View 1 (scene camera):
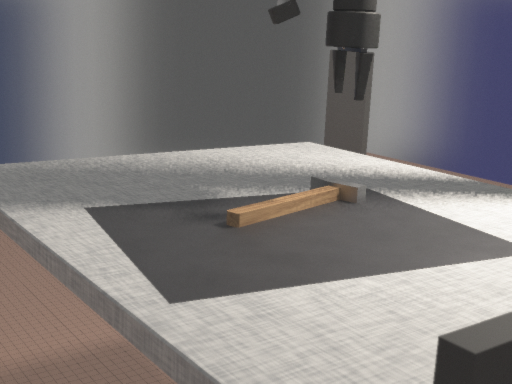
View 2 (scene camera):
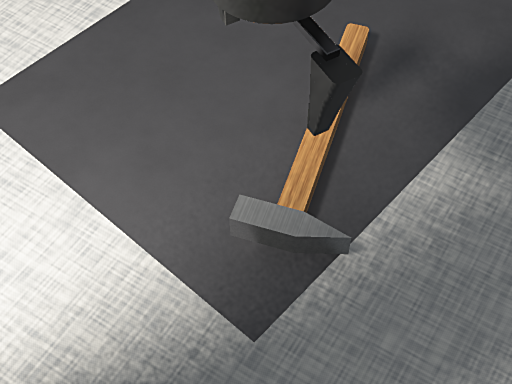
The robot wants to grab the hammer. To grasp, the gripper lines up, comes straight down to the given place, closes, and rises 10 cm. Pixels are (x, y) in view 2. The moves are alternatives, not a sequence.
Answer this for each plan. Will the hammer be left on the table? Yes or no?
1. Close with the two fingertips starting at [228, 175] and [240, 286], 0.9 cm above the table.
Yes
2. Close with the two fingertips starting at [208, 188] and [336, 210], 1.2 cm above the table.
No
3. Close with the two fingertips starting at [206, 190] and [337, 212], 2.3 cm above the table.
Yes
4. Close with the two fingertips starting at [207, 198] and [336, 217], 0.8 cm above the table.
No
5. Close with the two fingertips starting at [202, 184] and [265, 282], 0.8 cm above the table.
Yes
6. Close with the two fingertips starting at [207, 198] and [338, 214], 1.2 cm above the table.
No
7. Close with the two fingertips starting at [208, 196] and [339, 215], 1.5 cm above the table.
No
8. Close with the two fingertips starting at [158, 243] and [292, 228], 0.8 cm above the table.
Yes
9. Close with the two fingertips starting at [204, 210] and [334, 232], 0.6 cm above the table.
No
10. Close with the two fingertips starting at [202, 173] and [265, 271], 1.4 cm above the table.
Yes
